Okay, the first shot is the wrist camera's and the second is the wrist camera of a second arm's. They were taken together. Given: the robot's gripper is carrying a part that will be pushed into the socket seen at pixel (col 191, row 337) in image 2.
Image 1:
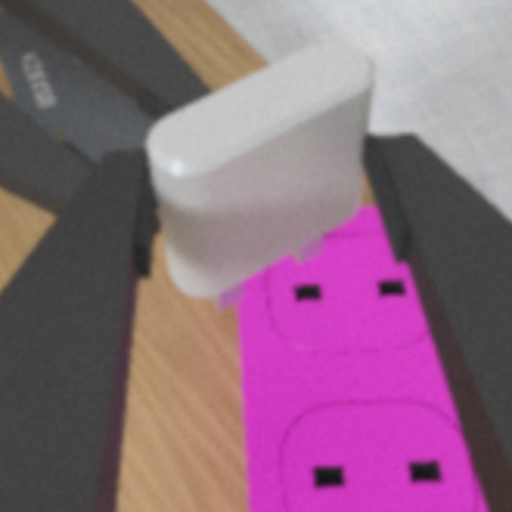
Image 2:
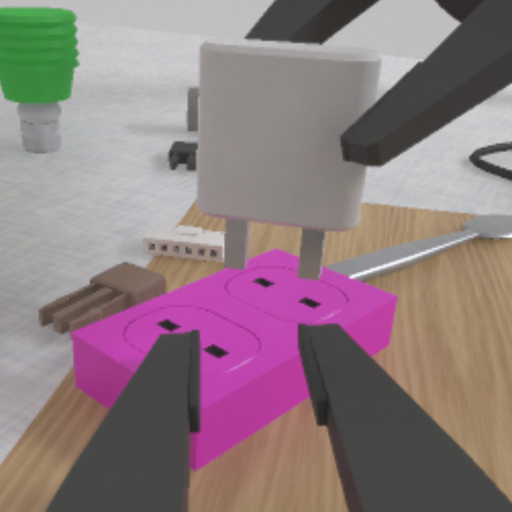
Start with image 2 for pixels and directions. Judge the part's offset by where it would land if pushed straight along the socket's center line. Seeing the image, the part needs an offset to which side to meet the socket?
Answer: The left
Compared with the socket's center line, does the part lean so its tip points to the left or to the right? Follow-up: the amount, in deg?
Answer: 0°
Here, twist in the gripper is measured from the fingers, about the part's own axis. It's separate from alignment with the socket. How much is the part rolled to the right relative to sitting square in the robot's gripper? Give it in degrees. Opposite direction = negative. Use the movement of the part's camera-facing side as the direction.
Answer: +30
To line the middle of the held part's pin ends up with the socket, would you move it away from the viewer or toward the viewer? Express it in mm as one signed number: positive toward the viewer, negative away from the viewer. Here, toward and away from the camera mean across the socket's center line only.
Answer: -7
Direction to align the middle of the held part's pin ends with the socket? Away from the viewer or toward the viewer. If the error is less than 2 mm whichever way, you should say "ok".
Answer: away
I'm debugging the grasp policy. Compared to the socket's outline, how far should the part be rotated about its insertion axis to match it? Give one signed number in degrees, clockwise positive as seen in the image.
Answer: 30°
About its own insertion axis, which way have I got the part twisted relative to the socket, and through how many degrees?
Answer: Counterclockwise, through 30 degrees.
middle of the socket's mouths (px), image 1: [349, 290]
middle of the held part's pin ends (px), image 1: [267, 276]
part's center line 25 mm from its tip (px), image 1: [266, 215]
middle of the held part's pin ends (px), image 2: [271, 272]
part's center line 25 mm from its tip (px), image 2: [278, 190]
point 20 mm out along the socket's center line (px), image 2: [192, 282]
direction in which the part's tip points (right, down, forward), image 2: [-0.03, 0.87, 0.49]
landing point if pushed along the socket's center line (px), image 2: [265, 353]
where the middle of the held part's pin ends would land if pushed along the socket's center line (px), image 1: [267, 331]
